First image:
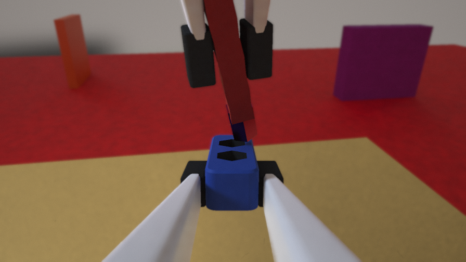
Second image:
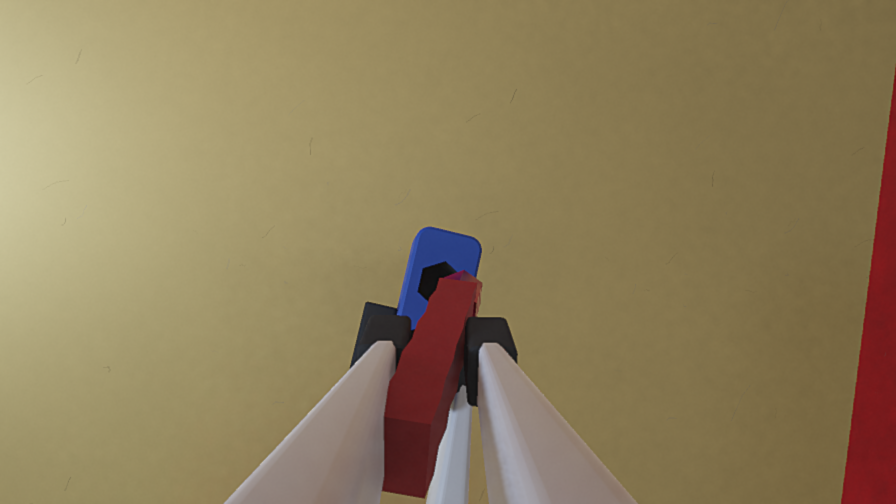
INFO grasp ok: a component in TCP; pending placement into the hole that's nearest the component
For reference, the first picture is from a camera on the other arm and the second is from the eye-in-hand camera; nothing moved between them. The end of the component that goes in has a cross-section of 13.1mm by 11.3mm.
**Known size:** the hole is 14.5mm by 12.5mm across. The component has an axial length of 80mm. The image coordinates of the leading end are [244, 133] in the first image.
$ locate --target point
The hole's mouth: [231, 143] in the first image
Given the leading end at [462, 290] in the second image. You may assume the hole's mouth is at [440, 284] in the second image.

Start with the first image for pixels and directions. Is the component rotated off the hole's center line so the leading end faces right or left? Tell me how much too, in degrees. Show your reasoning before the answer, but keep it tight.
Leading end at [244, 133]
50 mm back along its center line: [224, 34]
If it were straight, that would be at [245, 22]
The difference has a component of 21.1 px left
At about 2.46 px/mm, that's 21.1 / 2.46 = 8.6 mm
Its tail end leans asin(8.6 / 50) = 10° that way, so its leading end points right
Answer: Right, 10 deg
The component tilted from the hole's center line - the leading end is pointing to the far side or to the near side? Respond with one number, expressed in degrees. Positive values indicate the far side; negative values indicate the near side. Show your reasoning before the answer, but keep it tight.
If it were straight, the component would be seen about 76° from end-on
It's seen about 49° from end-on
Its tail end leans 76 - 49 = 27° to the near side, so its leading end points to the far side
Answer: 27
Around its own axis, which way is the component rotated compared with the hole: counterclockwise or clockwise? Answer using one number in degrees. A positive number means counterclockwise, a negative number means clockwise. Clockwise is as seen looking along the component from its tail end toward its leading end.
8
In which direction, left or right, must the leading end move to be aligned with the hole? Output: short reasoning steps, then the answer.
Leading end at [244, 133], hole at [231, 143]
Gap along the axis ≈ 4.8 mm
Pushed straight in, it lands at [244, 143]
Its miss has a component of 12.7 px right
Scale that way ≈ 2.08 px/mm
Offset = 12.7 / 2.08 = 6.1 mm
Answer: Left
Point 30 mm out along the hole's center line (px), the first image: [231, 80]
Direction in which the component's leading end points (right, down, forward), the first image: [0.18, 0.75, 0.64]
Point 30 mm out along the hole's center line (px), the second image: [455, 277]
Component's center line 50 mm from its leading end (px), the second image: [431, 371]
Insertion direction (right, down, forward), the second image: [-0.13, 0.11, 0.99]
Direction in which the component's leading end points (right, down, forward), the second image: [0.15, -0.29, 0.95]
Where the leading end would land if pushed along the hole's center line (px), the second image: [459, 290]
